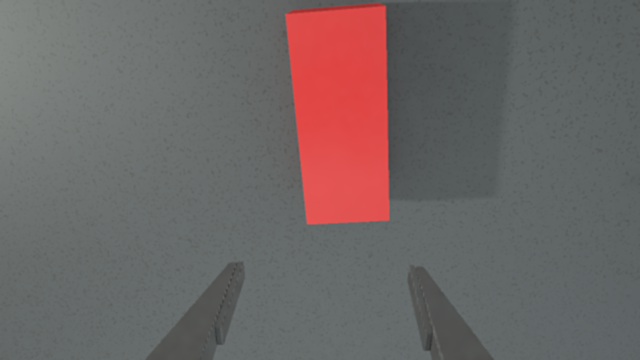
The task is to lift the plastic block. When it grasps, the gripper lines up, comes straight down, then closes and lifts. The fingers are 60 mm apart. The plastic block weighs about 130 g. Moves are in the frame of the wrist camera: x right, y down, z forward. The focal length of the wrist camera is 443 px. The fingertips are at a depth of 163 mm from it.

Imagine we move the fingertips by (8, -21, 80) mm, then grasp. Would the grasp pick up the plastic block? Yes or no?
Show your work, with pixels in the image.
Open fingertips: (283, 201) and (393, 203)
Their height above the table: 17 mm
Way in: clear.
The fingers overlap it by 15 mm from their tips.
Width at the pads: 42 mm
Once gripped, the pads press on it head-on.
Weight: about 130 g
Center of mass: (341, 117), 49 mm horizontally from the middle of where it's gripped
The pads can hold that.
Answer: Yes

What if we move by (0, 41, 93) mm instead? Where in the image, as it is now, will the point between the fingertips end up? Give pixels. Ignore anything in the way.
(323, 308)

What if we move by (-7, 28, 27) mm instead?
(309, 321)

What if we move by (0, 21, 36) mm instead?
(324, 302)

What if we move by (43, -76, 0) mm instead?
(441, 65)

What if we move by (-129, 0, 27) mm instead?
(25, 257)

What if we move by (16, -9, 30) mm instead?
(360, 237)

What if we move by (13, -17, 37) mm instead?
(354, 215)

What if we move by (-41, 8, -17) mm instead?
(201, 305)
